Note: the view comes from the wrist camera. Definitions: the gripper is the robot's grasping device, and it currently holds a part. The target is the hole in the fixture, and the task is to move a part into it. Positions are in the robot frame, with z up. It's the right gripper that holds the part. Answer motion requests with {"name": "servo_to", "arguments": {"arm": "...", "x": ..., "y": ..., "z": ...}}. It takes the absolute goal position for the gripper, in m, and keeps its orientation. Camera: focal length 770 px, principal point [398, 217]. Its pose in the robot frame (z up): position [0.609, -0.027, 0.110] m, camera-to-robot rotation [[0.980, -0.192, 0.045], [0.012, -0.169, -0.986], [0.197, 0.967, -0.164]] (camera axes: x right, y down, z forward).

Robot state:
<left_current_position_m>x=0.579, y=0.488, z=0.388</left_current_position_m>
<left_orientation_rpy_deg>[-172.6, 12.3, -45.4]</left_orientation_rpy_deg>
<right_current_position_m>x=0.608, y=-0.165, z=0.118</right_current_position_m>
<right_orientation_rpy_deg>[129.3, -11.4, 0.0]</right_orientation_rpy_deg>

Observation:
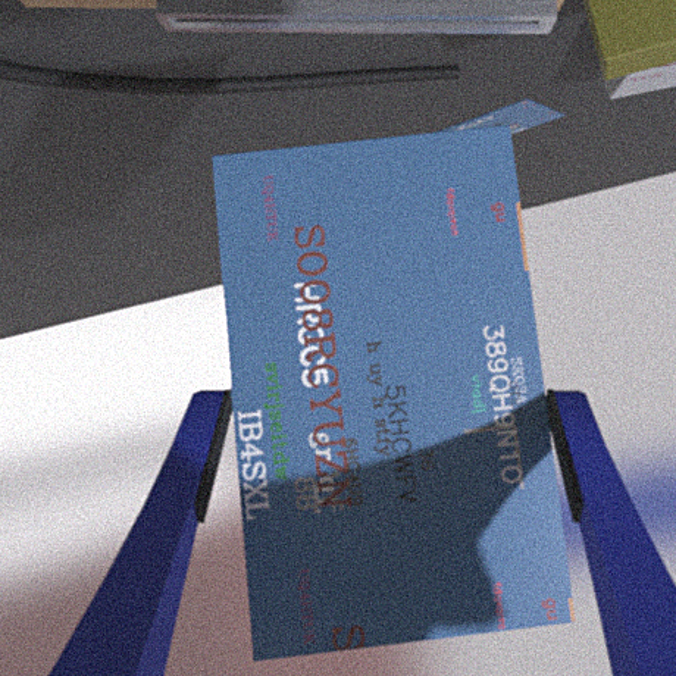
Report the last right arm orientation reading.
[129.3, -11.4, 0.0]

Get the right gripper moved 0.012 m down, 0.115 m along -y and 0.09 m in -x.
{"name": "servo_to", "arguments": {"arm": "right", "x": 0.518, "y": -0.280, "z": 0.106}}
